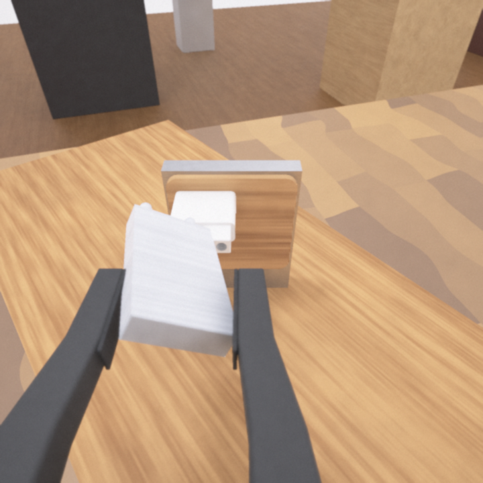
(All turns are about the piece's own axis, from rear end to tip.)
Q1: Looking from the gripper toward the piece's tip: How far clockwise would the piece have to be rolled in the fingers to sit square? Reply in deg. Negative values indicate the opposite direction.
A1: -28
